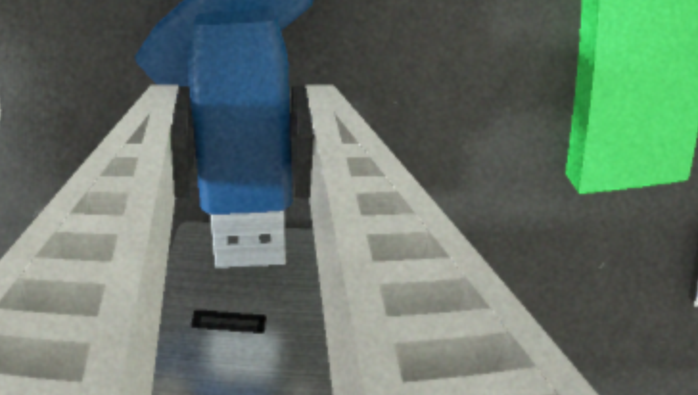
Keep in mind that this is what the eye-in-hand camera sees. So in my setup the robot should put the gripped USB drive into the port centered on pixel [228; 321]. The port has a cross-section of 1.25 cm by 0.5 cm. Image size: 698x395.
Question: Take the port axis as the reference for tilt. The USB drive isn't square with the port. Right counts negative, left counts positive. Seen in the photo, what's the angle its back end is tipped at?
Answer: 4.8°

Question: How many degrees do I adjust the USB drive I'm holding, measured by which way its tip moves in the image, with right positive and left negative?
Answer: -4.8°

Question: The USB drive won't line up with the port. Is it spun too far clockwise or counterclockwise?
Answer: It's spun 5.4° too far counterclockwise.

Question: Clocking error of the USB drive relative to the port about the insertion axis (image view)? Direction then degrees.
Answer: CCW 5.4 deg

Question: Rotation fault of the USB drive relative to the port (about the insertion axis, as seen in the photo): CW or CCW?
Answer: CCW

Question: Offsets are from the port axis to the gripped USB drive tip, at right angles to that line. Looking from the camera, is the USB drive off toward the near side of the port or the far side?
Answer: Far side

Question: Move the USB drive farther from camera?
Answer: No

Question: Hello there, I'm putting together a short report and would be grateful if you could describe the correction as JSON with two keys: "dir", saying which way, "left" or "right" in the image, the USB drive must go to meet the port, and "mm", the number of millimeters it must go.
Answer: {"dir": "left", "mm": 3.4}

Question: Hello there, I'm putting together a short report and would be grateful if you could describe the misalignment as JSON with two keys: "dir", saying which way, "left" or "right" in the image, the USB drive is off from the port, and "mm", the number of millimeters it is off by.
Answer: {"dir": "right", "mm": 3.4}
